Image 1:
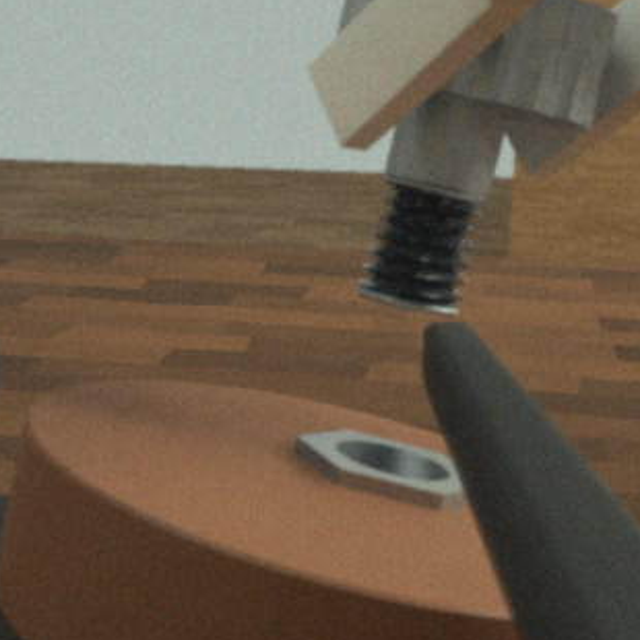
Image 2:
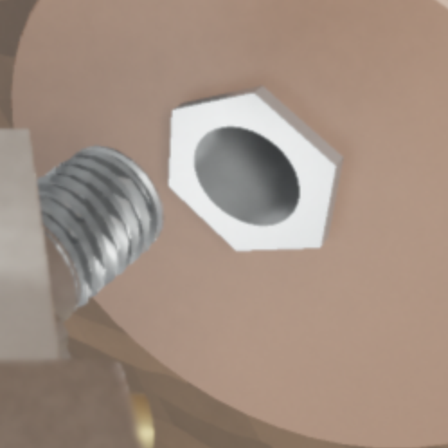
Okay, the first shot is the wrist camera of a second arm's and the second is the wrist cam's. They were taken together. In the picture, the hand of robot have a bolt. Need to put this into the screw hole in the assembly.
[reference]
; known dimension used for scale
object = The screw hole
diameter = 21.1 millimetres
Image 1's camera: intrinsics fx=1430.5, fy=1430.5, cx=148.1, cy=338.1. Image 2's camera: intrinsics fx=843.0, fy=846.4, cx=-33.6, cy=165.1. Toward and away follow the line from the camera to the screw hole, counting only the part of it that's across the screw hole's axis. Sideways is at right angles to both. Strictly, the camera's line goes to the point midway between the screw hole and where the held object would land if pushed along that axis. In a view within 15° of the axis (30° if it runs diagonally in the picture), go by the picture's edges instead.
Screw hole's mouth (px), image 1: (392, 460)
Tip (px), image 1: (406, 305)
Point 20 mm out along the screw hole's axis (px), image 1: (420, 354)
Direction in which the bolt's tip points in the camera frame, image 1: [-0.21, 0.97, 0.15]
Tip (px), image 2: (116, 196)
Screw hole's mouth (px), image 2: (244, 177)
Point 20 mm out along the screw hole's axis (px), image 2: (186, 235)
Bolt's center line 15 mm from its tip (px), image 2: (59, 241)
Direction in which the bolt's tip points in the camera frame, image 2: [0.70, -0.45, 0.55]
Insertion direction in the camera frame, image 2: [0.68, -0.49, 0.55]
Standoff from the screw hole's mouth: 27 mm
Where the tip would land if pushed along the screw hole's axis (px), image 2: (200, 122)
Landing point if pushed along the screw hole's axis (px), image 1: (372, 439)
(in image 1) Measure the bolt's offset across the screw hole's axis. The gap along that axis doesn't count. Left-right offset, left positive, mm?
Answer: 5 mm
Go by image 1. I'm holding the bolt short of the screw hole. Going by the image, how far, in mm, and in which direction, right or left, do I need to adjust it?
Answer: 5 mm, right
